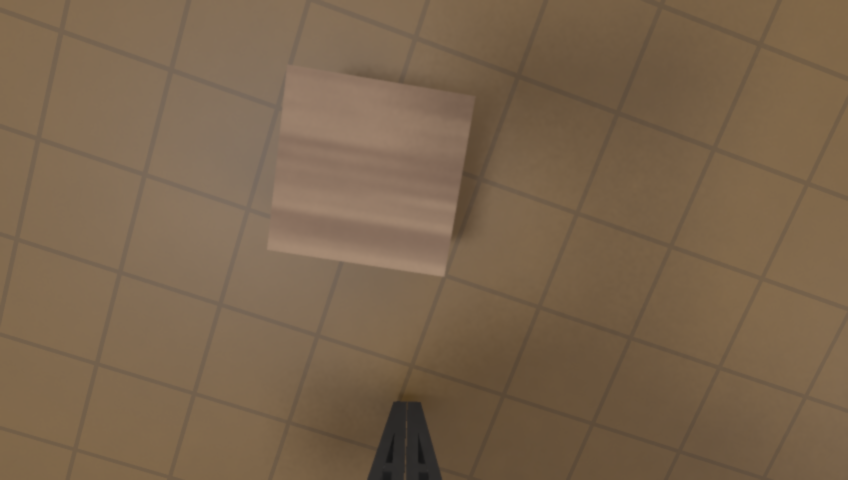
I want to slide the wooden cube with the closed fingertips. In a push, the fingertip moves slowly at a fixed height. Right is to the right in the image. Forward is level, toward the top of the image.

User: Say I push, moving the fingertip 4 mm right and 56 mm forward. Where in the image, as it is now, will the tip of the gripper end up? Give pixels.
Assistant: [420, 221]

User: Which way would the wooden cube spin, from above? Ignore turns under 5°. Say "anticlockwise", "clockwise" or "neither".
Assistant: anticlockwise
